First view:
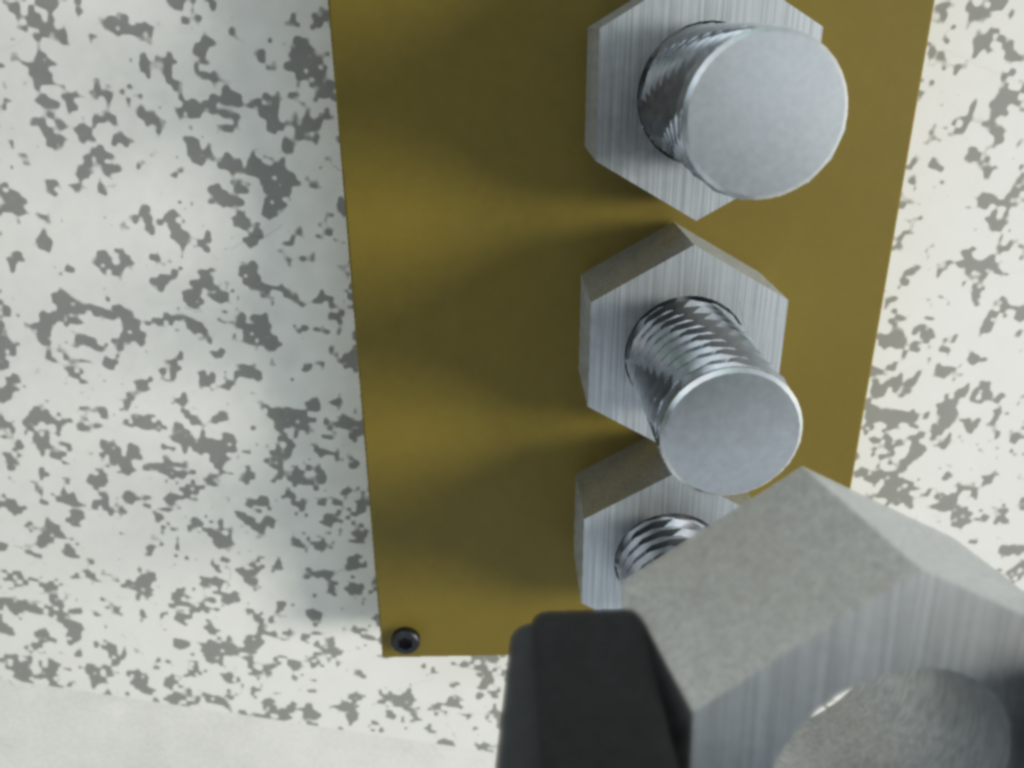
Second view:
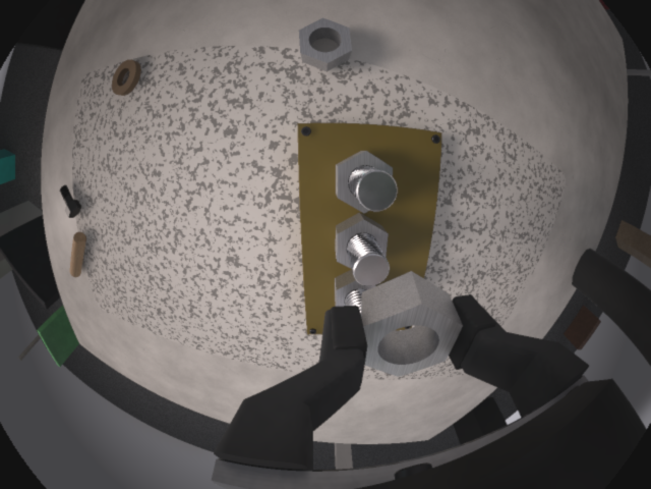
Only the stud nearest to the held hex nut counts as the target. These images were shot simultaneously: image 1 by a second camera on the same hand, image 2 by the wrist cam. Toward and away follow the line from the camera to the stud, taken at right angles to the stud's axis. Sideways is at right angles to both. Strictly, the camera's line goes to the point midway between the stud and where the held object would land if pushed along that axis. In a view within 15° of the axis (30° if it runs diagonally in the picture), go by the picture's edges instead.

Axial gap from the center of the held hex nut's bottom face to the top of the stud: 37.4 mm
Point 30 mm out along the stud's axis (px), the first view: (808, 568)
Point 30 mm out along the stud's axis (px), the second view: (385, 307)
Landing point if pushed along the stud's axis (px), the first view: (697, 455)
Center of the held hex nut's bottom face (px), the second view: (402, 312)
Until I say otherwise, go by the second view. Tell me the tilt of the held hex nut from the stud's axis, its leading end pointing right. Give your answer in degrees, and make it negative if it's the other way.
9
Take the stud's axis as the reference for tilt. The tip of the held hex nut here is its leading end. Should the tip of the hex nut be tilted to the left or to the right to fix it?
The tip should be tilted to the left.
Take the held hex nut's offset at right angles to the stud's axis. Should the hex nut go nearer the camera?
No
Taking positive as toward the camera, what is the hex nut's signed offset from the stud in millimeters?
+0.7 mm
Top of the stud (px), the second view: (371, 271)
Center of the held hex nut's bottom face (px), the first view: (784, 642)
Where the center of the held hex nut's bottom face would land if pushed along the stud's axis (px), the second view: (380, 265)
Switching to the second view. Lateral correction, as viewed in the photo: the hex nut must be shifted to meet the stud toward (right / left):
Left
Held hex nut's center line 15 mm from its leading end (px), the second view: (408, 342)
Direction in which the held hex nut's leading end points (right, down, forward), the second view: [0.13, -0.44, 0.89]
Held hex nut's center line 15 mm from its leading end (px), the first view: (874, 760)
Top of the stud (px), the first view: (732, 435)
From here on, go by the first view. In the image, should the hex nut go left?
No
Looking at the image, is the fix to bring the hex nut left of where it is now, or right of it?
The fix is to bring it right.
